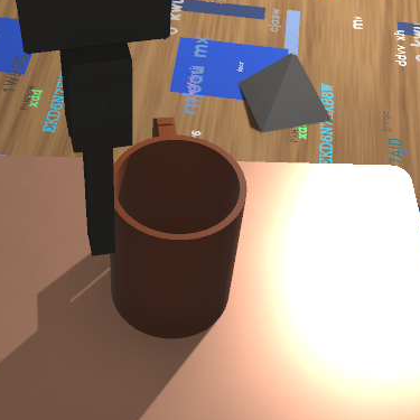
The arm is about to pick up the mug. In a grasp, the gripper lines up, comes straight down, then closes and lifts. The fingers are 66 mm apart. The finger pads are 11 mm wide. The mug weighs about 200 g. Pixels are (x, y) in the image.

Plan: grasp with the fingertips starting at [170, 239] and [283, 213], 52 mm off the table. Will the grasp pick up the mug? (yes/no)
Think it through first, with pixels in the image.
Way in: clear.
The fingers overlap it by 41 mm from their tips.
Width at the pads: 4 mm
Once gripped, the pads press on it head-on.
Weight: about 200 g
Center of mass: [171, 237], 33 mm horizontally from the middle of where it's gripped
The pads can hold that.
Answer: yes
